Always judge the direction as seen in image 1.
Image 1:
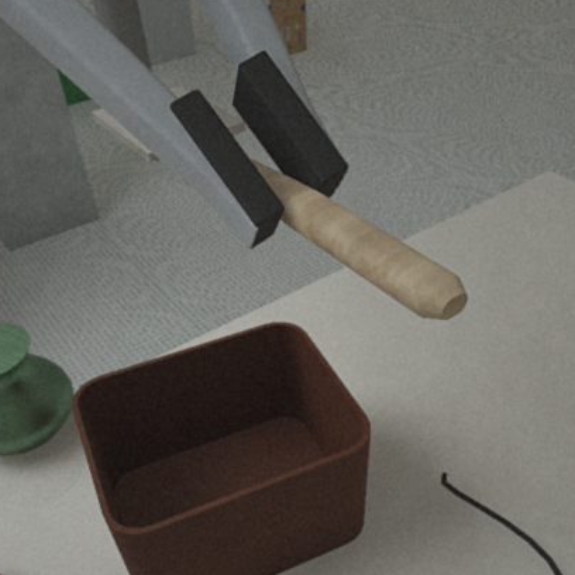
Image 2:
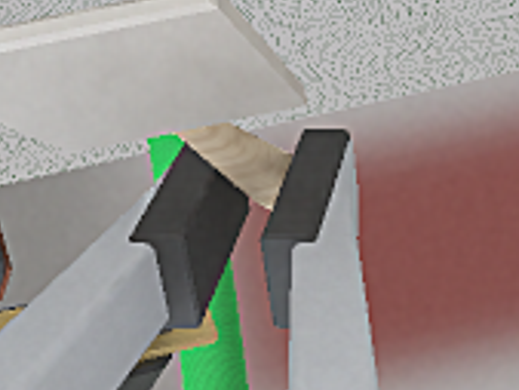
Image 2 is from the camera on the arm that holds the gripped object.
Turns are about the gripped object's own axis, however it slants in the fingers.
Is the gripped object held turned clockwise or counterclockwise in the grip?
Clockwise
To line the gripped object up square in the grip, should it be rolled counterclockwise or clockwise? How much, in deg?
Counterclockwise, 12°
